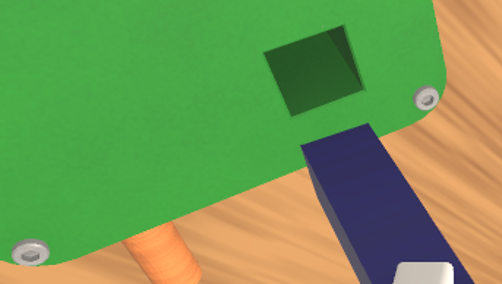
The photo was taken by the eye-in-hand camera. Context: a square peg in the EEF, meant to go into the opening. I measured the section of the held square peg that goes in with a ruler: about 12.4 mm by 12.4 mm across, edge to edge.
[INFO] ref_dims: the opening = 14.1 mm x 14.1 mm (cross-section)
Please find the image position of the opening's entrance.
[317, 73]
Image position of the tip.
[341, 159]
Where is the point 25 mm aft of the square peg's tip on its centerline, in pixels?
[391, 246]
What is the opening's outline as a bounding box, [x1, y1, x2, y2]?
[263, 26, 364, 118]
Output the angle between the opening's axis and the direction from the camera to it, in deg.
33°
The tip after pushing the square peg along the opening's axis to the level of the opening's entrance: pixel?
[326, 131]
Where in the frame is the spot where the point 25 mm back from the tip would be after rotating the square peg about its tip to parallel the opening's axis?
[389, 250]
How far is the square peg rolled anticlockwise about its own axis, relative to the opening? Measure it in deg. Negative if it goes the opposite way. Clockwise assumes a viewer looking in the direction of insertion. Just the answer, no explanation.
-5
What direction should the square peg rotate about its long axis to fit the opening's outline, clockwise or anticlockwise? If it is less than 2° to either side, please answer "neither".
anticlockwise
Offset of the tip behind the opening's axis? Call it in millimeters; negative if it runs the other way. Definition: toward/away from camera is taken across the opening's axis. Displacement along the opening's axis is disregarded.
12.5
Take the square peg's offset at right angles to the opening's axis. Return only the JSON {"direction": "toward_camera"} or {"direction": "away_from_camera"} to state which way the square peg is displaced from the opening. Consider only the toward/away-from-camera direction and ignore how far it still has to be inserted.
{"direction": "away_from_camera"}
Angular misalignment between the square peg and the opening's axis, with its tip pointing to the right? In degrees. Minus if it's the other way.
-1
